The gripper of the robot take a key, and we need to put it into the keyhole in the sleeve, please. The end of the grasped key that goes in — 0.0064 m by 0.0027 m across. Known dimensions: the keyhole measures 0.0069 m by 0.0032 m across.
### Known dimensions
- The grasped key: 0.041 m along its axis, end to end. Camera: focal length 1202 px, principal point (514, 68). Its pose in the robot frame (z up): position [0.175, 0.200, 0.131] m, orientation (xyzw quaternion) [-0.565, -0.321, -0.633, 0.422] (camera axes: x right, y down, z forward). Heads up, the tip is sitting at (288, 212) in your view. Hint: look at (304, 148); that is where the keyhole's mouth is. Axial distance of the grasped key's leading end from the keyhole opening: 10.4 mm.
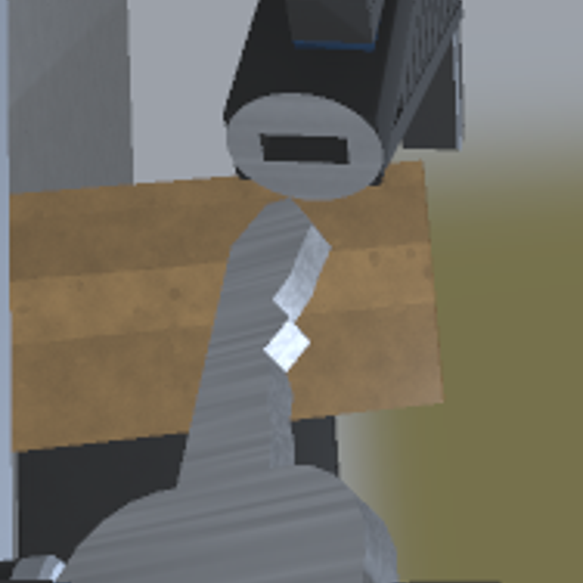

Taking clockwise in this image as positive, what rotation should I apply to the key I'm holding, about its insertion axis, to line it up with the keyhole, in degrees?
+23.4°

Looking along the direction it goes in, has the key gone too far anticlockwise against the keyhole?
Yes

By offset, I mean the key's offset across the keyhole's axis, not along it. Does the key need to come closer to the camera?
No.

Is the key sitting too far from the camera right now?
No

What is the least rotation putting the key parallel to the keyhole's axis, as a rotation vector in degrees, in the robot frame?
[2, 1, 0]

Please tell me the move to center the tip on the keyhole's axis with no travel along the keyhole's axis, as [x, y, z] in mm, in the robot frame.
[4.6, 1.7, -1.0]

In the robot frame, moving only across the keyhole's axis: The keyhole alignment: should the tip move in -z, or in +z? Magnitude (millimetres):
1.0 mm -z

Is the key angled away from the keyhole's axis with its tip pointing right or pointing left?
left

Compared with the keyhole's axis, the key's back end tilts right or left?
right
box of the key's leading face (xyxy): [266, 197, 310, 227]
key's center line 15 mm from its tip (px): (252, 403)
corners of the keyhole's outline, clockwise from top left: (258, 133), (346, 137), (350, 164), (264, 160)
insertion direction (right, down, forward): [0.05, -0.69, 0.72]
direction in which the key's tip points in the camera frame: [0.01, -0.69, 0.72]
